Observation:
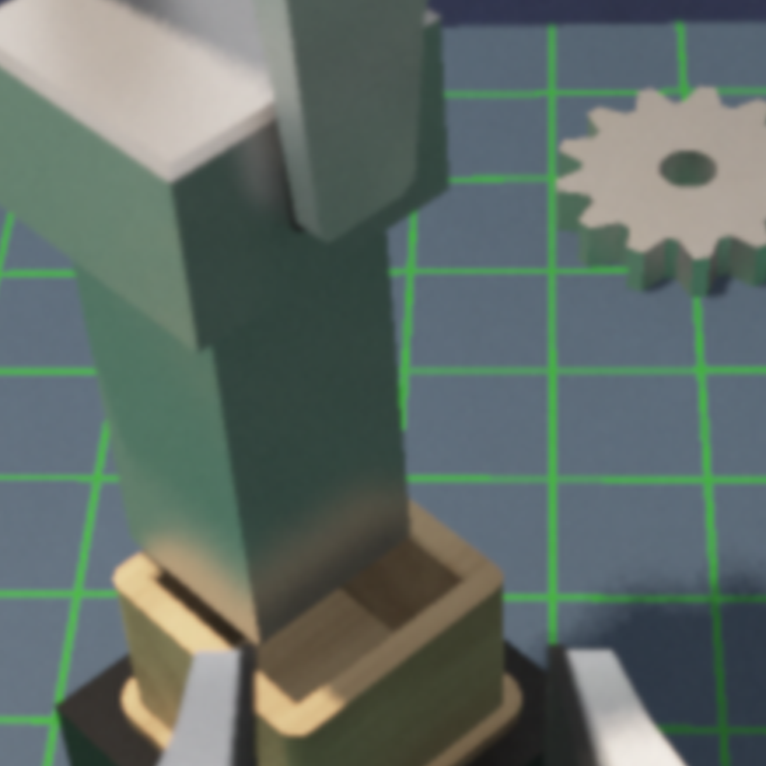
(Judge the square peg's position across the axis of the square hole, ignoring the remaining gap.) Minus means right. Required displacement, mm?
-3.7 mm
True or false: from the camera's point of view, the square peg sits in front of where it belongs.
False
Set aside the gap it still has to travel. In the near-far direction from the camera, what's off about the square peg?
It's too far from the camera.
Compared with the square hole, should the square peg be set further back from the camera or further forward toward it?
Further forward
